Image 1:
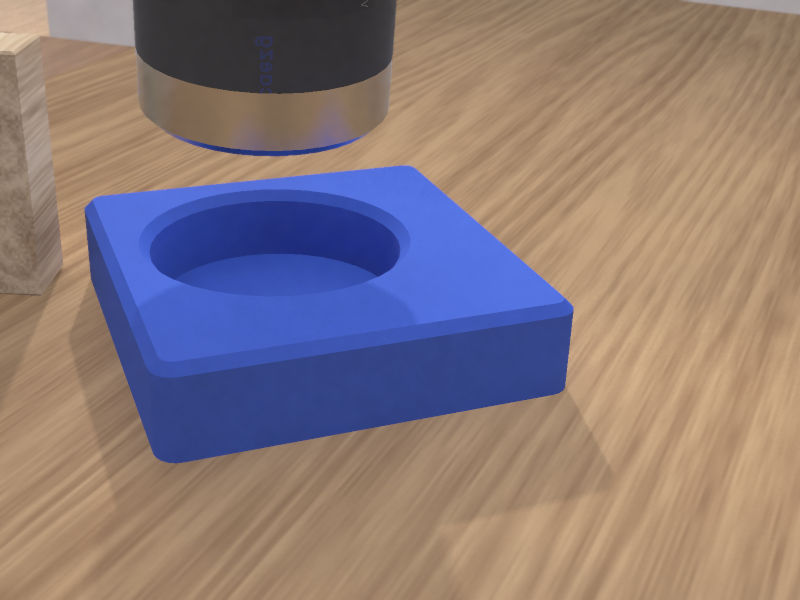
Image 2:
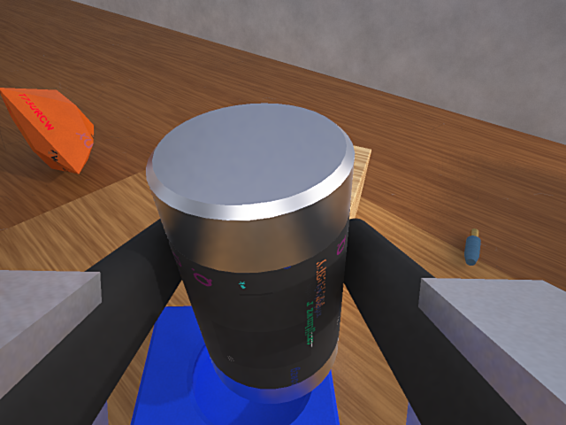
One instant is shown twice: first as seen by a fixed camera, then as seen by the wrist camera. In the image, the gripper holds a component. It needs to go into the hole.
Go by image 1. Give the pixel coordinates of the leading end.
[265, 108]

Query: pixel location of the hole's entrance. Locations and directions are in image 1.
[276, 237]

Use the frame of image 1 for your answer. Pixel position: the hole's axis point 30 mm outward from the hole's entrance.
[274, 93]

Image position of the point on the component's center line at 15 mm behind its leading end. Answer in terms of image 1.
[265, 35]

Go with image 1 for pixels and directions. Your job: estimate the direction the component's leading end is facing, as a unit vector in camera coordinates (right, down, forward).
[-0.07, 0.85, 0.52]

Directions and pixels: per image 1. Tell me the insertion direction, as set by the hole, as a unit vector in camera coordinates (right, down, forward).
[-0.03, 0.90, 0.44]

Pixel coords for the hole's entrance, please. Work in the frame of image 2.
[251, 368]

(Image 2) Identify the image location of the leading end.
[274, 339]

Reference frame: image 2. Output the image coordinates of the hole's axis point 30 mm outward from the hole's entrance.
[251, 330]

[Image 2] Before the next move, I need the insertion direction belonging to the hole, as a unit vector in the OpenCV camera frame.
[-0.05, 0.77, 0.64]

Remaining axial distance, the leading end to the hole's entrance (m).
0.0243 m

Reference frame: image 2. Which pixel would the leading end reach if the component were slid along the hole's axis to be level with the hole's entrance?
[272, 369]

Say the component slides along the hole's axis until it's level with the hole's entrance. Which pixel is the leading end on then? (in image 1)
[267, 220]

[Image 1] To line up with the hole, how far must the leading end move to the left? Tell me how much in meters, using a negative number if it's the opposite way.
-0.0018

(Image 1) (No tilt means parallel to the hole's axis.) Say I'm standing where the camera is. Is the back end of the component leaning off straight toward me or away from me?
Toward

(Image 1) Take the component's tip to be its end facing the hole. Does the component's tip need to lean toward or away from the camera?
It needs to lean toward the camera.

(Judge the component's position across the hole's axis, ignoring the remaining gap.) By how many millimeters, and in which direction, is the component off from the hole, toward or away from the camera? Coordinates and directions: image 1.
8.8 mm away from the camera

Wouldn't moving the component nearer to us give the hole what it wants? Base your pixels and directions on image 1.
Yes

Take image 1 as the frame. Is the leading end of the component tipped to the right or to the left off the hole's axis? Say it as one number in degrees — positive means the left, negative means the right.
2

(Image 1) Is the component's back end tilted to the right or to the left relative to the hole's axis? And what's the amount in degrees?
right, 2 degrees

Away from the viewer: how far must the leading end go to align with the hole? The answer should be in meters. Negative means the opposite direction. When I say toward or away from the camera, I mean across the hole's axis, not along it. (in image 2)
0.0003

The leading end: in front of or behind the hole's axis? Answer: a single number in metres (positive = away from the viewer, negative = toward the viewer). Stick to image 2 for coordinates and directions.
-0.0003
